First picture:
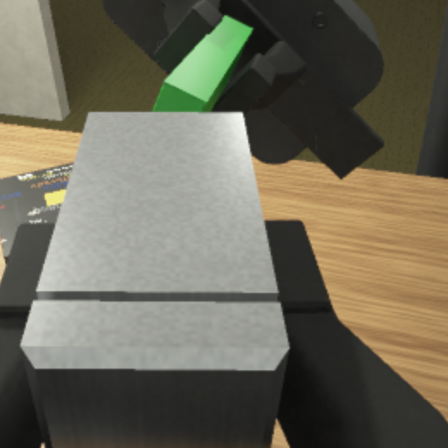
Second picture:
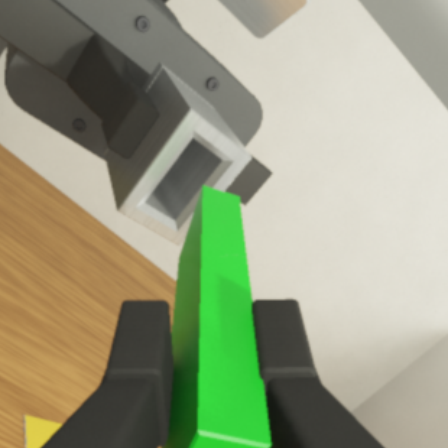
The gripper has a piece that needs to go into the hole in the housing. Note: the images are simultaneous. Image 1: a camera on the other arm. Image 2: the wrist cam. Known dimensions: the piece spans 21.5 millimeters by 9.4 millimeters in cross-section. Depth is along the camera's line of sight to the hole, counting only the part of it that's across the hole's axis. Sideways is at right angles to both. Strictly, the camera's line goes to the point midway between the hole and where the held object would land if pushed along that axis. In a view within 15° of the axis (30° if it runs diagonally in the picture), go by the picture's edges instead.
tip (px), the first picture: [165, 137]
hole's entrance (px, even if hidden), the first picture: [166, 206]
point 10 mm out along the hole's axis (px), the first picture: [167, 176]
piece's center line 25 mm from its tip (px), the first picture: [191, 101]
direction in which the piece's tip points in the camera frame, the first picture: [-0.24, 0.50, -0.83]
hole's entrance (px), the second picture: [184, 184]
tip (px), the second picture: [207, 228]
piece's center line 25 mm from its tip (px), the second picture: [207, 282]
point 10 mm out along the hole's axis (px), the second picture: [192, 200]
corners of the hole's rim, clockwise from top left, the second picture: [194, 139], [225, 162], [176, 224], [145, 205]
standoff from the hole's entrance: 25.0 mm
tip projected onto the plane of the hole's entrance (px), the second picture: [186, 184]
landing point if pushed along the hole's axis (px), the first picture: [162, 205]
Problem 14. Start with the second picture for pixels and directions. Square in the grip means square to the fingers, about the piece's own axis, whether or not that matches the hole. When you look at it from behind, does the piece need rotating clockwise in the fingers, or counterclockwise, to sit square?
counterclockwise
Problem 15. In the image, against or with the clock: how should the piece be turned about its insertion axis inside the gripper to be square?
against the clock
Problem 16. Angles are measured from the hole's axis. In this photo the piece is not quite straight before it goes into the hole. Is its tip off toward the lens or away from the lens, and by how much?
Away from the lens, 9°
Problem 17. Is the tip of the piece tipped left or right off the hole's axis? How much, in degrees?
12° right
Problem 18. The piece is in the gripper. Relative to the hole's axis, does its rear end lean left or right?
left
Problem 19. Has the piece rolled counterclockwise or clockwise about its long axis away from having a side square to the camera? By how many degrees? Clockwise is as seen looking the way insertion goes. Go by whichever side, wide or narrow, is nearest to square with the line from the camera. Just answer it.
18° clockwise
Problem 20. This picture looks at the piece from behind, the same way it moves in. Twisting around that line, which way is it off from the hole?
Counterclockwise.
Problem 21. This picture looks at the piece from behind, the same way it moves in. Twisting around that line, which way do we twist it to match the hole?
Clockwise.
